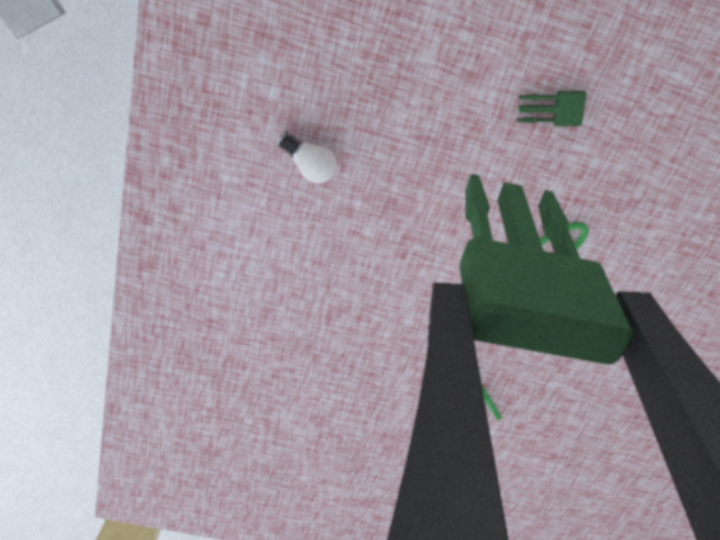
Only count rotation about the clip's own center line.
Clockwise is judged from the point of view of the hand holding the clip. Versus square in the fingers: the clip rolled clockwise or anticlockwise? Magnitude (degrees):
9° clockwise
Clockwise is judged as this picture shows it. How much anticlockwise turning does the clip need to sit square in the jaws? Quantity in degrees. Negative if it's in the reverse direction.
9
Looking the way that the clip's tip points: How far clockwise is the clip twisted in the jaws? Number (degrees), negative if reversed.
9
